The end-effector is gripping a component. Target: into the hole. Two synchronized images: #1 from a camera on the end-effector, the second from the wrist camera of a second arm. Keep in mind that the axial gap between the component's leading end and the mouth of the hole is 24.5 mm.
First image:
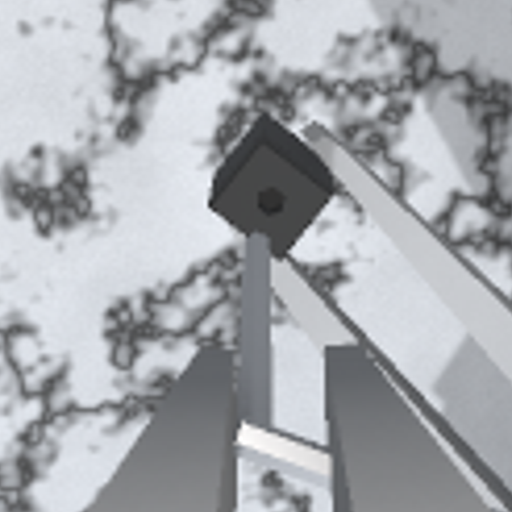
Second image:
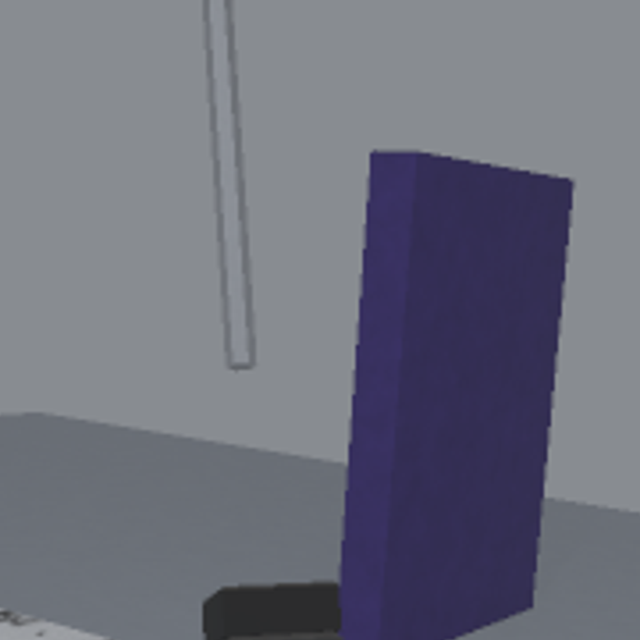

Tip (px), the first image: (256, 244)
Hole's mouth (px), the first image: (271, 201)
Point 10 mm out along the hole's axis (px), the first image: (270, 218)
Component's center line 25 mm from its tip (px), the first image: (256, 304)
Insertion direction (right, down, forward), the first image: [-0.01, -0.17, 0.99]
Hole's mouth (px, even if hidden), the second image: (267, 590)
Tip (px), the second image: (241, 367)
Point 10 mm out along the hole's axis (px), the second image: (261, 496)
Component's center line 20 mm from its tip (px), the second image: (229, 191)
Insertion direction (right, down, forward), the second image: [0.07, 0.98, -0.17]
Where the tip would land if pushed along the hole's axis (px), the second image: (257, 592)
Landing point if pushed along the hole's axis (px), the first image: (259, 200)

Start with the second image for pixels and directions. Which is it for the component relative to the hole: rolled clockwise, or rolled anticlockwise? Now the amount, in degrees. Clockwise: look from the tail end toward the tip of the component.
Hard to tell from this view: somewhere between 1 deg anticlockwise and 41 deg anticlockwise. I'd look again from closer, or from another side.
